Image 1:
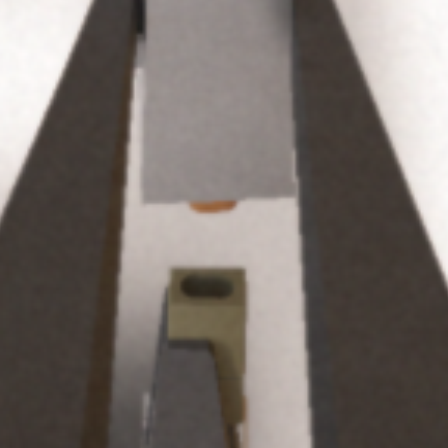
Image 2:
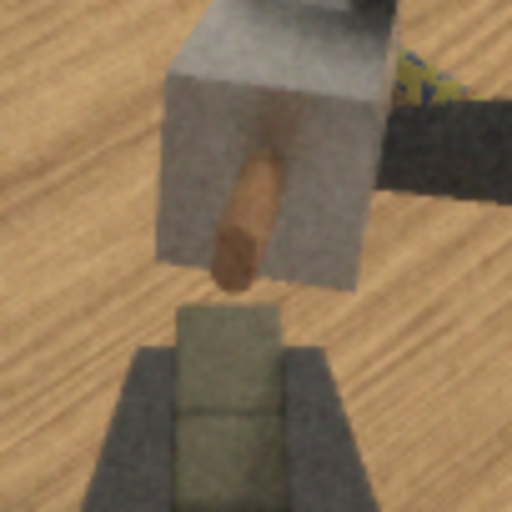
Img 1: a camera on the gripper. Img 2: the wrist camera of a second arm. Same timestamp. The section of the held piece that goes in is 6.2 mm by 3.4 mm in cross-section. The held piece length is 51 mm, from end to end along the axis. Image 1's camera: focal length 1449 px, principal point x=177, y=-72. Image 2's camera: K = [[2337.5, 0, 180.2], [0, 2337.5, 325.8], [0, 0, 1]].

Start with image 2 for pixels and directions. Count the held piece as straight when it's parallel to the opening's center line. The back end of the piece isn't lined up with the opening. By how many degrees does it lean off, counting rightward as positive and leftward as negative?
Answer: +11°
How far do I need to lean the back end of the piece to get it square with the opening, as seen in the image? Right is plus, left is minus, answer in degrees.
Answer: -11°
